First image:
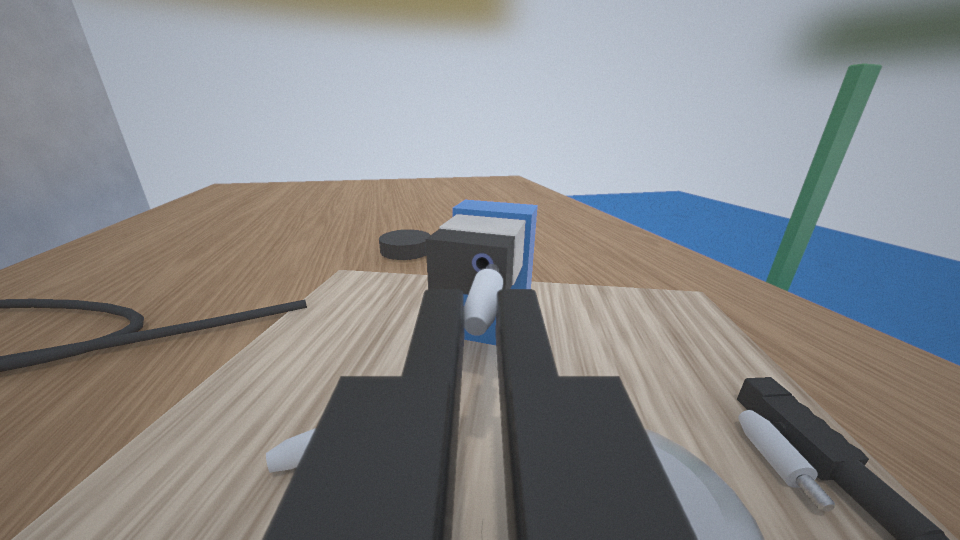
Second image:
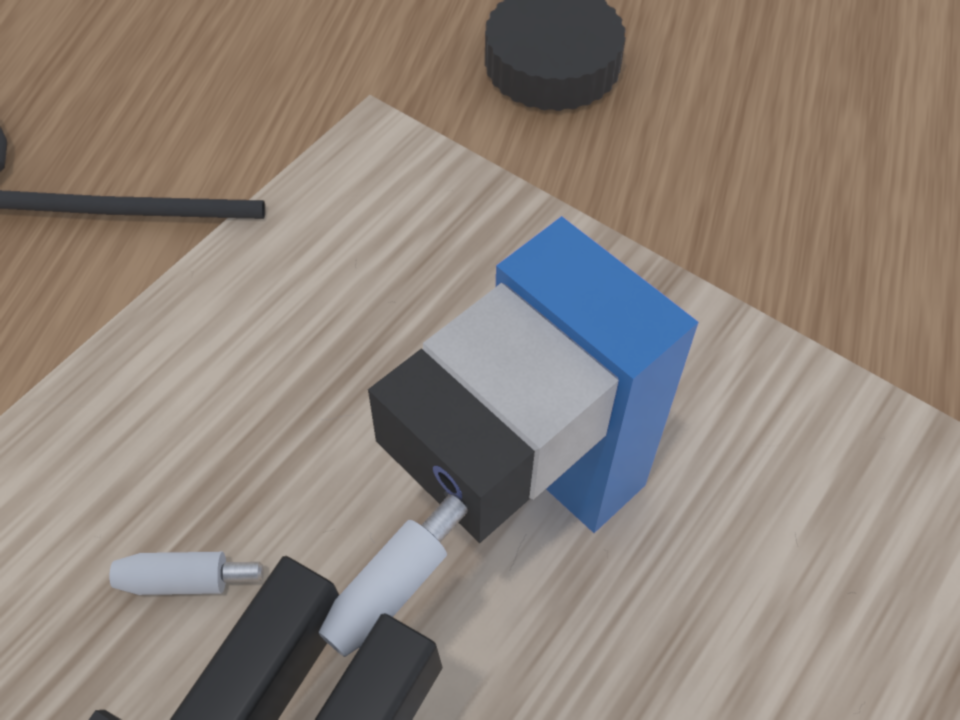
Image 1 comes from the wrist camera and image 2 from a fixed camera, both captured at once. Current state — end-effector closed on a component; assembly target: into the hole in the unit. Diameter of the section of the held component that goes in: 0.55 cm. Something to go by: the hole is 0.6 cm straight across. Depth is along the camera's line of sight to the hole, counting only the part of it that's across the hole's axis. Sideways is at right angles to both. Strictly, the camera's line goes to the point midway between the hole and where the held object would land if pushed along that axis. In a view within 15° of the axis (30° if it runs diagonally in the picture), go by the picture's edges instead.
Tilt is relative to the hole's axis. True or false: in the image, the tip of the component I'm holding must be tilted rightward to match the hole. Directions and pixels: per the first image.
True
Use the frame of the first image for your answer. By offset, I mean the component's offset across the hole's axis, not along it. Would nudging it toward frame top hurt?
No
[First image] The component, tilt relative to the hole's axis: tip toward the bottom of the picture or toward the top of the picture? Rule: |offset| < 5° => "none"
none
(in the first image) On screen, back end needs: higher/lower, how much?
Higher, 4°
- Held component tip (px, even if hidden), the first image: (492, 268)
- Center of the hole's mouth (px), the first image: (482, 263)
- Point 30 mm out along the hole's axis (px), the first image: (459, 295)
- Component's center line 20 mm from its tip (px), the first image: (485, 293)
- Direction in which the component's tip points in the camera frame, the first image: [0.17, -0.45, 0.88]
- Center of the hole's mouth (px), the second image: (447, 482)
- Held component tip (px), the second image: (460, 500)
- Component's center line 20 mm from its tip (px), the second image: (398, 569)
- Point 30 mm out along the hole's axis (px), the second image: (340, 573)
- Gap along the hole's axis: 0.04 cm
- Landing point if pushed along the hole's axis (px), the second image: (461, 499)
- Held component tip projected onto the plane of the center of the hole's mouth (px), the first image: (492, 268)
